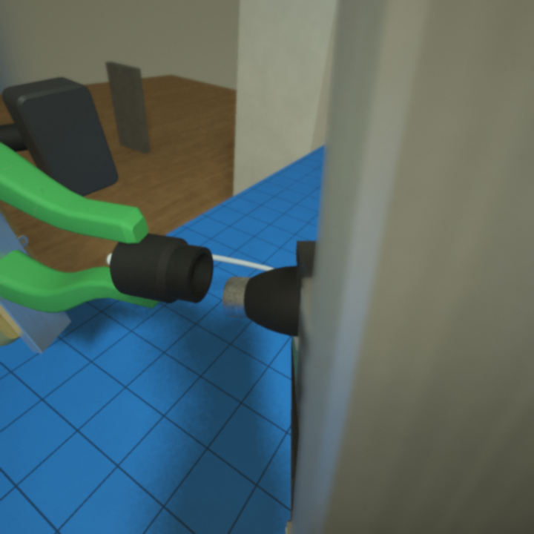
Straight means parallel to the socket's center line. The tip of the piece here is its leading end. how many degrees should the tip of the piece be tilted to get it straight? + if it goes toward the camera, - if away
+5°
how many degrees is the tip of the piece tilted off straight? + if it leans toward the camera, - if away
-5°
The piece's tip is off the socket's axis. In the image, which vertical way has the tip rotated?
Down
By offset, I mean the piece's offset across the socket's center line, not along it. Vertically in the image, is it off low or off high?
Low
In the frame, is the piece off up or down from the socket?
down
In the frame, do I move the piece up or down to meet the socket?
up
